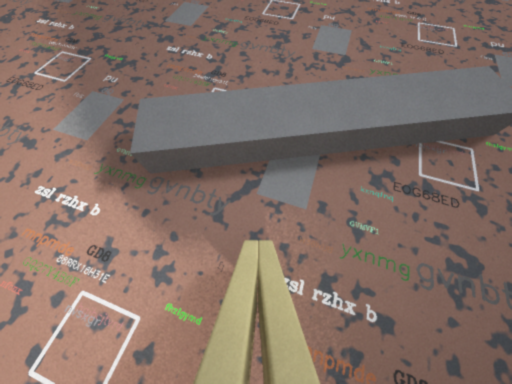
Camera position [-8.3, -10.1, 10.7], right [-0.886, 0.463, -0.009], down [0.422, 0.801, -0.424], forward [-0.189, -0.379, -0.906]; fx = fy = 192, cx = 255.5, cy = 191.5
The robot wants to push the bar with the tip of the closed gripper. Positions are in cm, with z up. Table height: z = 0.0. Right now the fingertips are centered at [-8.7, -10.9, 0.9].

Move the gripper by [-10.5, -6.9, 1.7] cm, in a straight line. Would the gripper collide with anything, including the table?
Yes.
